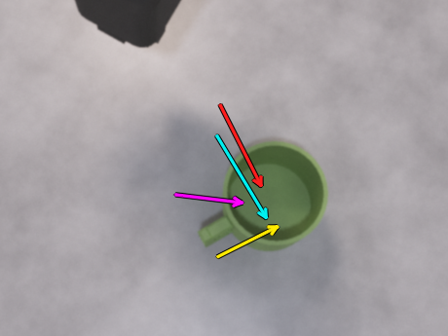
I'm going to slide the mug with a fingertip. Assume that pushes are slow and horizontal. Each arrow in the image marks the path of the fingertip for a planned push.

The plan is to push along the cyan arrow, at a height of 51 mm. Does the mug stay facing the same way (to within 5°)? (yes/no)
no
